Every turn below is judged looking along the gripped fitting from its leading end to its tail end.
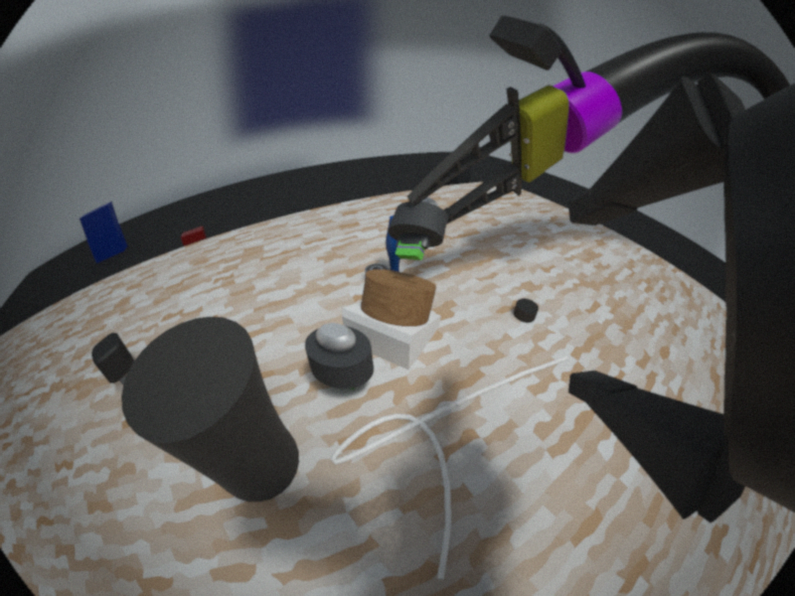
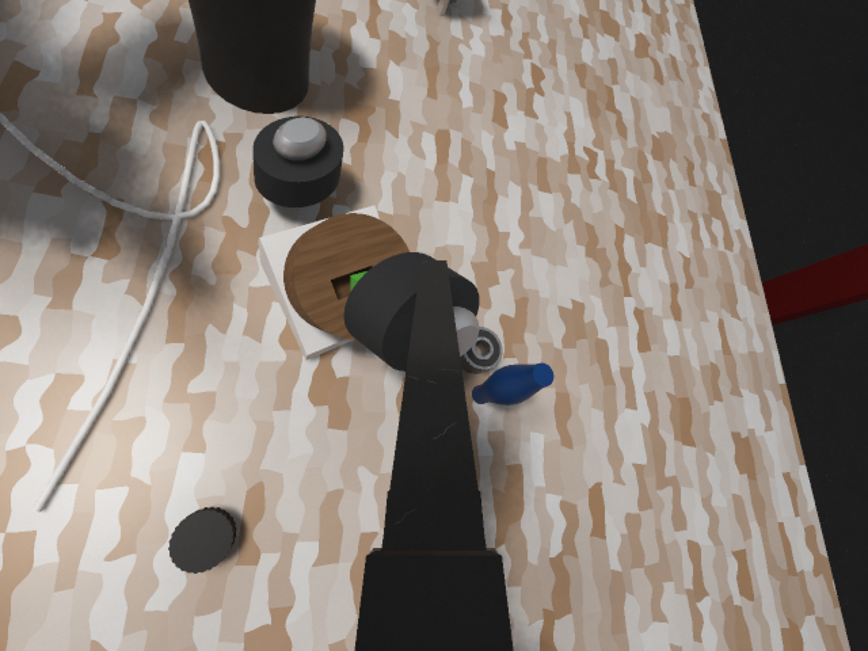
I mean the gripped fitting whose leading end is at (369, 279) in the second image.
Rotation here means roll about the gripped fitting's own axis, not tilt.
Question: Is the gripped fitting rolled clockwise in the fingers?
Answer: no
